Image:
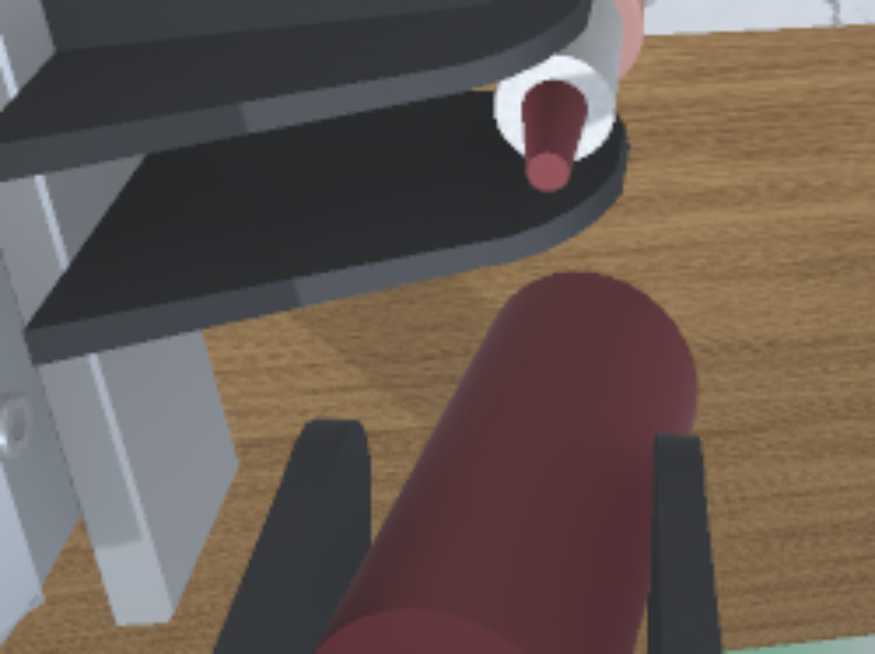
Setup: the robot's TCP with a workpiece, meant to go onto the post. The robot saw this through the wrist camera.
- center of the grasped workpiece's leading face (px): [590, 376]
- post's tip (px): [548, 172]
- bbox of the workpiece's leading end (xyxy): [485, 269, 698, 482]
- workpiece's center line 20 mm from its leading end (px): [507, 583]
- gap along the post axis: 20.5 mm
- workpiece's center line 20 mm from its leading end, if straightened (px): [577, 644]
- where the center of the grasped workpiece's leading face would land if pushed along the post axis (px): [598, 191]

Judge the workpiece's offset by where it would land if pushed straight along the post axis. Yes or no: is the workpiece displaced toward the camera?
No

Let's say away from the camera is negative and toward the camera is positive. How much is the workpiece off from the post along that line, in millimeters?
-1.3 mm

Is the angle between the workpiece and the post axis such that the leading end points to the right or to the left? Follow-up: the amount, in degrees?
right, 11 deg

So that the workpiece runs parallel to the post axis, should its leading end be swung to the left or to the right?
left

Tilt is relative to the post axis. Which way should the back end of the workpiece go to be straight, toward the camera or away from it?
Away from the camera, by 8°.
